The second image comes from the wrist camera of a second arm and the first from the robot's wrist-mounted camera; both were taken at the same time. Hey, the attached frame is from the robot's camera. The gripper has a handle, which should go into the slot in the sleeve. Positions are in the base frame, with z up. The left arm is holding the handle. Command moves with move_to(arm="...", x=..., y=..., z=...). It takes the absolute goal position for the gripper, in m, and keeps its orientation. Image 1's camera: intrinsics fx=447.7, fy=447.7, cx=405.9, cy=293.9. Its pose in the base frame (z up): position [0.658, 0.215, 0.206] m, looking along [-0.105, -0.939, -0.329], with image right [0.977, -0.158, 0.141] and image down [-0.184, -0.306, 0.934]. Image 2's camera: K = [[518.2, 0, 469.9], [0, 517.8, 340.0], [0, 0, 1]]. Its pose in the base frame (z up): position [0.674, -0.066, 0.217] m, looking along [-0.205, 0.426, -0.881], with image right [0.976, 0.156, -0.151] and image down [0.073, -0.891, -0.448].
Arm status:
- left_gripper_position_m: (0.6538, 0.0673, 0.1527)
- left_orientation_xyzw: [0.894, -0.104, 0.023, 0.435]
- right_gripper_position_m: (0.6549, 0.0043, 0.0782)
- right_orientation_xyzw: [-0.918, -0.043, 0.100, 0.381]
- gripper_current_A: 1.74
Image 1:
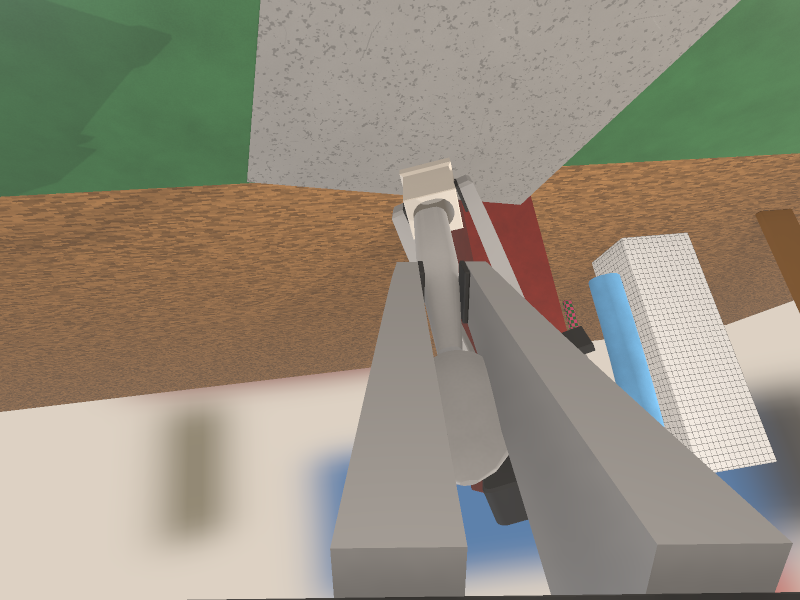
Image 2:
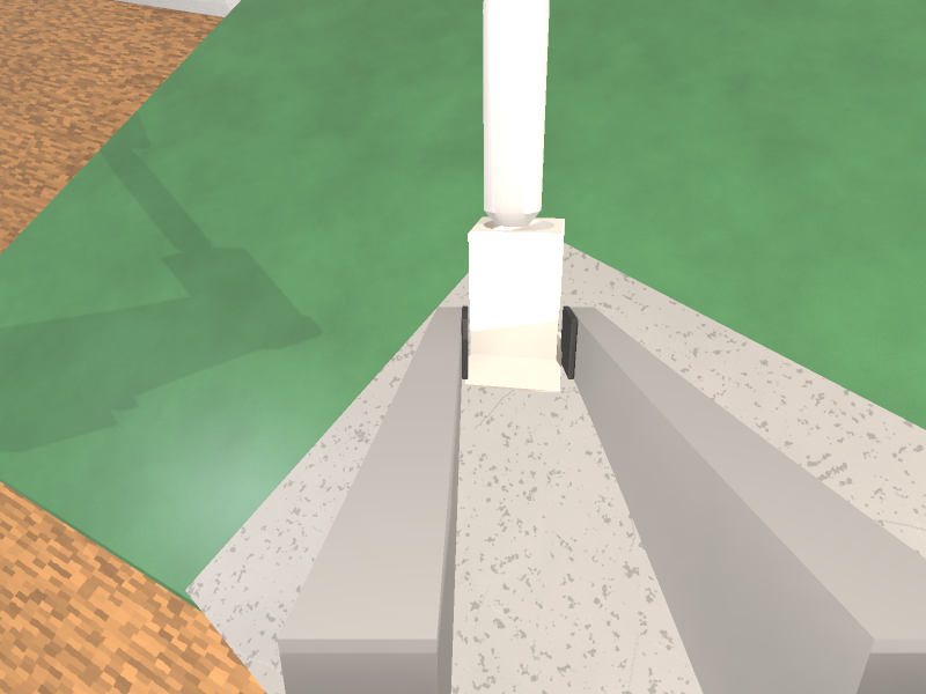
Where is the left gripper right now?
(0.6538, 0.0673, 0.1527)
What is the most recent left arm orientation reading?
[0.894, -0.104, 0.023, 0.435]
